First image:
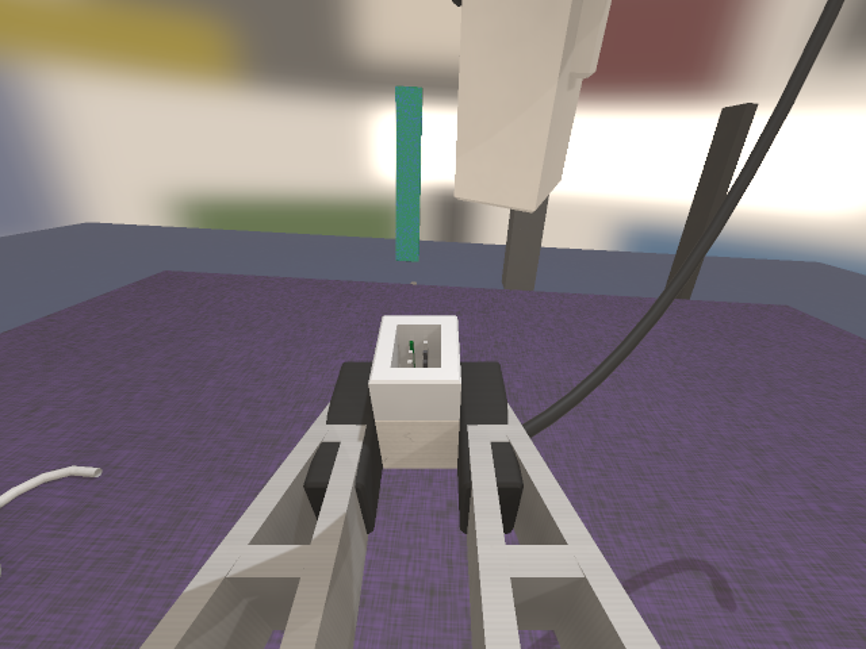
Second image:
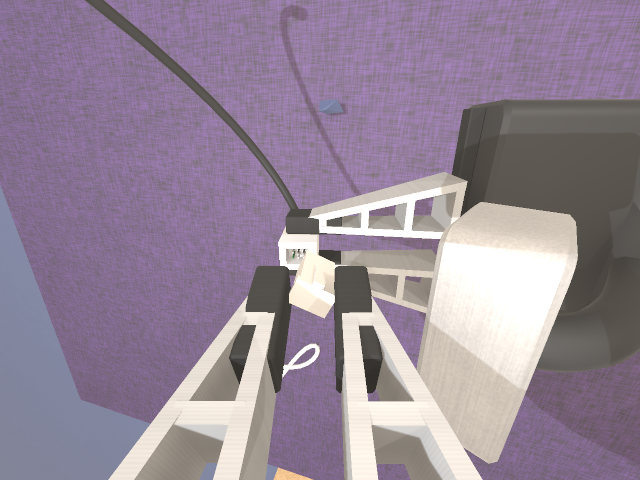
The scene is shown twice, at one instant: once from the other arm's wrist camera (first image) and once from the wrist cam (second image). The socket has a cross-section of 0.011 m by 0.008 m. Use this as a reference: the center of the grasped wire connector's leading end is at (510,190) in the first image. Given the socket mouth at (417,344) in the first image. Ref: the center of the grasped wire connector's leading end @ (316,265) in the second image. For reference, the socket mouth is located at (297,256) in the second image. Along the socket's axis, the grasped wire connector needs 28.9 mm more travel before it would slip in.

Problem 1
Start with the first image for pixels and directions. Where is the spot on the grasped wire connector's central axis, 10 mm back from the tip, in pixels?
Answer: (527,66)
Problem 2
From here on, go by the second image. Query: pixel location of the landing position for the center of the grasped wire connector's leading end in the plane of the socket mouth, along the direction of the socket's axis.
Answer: (319,234)
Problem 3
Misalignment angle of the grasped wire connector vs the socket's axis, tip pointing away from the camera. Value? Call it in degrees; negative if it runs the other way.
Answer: 1
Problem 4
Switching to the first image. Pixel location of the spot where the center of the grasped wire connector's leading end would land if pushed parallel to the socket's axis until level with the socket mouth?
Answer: (487,389)
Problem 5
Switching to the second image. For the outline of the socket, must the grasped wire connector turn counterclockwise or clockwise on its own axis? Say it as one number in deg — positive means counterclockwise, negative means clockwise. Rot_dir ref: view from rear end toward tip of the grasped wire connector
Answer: 27
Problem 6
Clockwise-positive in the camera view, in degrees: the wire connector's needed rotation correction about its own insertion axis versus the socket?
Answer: -27°
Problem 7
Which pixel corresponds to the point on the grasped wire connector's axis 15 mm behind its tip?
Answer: (313,287)
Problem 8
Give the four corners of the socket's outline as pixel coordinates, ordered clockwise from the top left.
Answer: (285,248), (309,248), (310,264), (286,264)
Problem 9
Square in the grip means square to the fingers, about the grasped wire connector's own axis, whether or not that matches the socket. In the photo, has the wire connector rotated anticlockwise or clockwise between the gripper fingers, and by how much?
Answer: It has rotated 27° clockwise between the fingers.
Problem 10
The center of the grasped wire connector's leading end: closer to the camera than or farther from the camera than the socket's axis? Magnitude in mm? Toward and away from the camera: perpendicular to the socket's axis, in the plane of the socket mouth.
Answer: 12.6 mm closer
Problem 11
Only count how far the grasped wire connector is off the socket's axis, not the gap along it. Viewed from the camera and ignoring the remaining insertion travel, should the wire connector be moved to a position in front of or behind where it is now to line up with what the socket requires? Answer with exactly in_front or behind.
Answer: behind
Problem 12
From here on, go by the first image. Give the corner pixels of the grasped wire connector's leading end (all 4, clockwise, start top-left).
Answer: (453,200), (493,173), (560,183), (534,214)
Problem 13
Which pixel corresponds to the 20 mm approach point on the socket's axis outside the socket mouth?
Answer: (411,233)
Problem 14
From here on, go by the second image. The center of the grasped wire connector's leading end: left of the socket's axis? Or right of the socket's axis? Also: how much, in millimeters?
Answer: 7.8 mm right
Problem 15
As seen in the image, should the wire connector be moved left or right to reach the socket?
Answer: Left
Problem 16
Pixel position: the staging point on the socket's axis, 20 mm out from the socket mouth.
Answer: (292,278)
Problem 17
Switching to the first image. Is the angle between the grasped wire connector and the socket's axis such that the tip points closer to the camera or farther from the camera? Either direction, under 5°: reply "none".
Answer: none
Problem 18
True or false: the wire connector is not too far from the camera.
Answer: True
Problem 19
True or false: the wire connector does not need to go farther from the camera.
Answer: False
